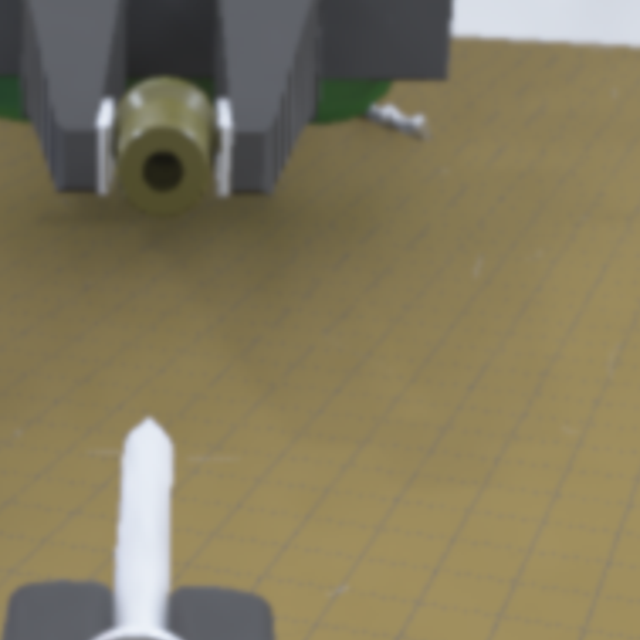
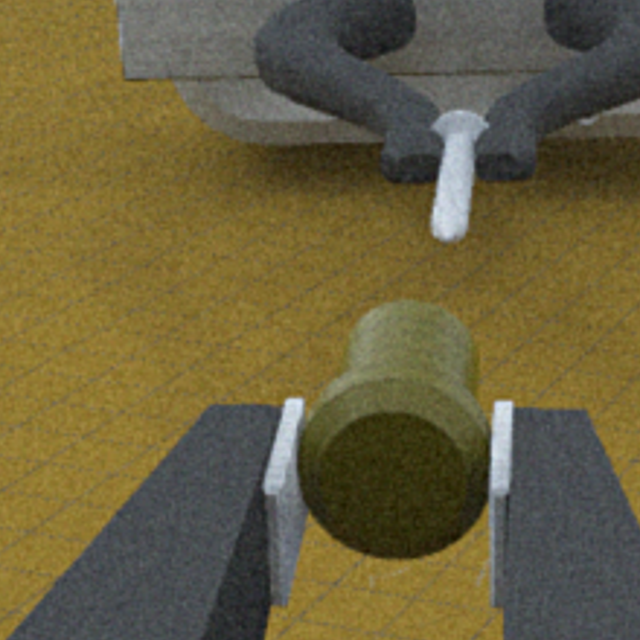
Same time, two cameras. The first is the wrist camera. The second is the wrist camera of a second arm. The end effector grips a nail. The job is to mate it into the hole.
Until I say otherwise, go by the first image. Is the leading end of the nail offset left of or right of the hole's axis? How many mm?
0.5 mm left
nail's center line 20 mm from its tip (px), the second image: (453, 194)
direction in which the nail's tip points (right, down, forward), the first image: [0.02, -0.47, 0.88]
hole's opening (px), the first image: (162, 171)
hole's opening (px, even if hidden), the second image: (411, 364)
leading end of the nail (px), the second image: (447, 239)
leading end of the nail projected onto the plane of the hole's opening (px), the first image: (158, 243)
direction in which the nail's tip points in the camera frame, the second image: [0.03, 0.42, -0.91]
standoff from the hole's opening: 62.2 mm
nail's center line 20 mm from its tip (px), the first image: (144, 520)
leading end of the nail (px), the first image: (149, 421)
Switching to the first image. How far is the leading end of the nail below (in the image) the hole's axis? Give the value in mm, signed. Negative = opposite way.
8.6
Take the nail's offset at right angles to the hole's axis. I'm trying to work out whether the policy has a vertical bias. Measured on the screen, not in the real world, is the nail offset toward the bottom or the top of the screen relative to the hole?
Bottom
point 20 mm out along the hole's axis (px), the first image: (160, 211)
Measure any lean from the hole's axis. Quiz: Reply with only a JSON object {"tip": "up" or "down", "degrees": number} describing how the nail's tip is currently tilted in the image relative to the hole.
{"tip": "up", "degrees": 3}
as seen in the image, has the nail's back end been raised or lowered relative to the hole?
it's been lowered.
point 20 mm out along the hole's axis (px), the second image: (422, 286)
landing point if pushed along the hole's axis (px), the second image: (417, 464)
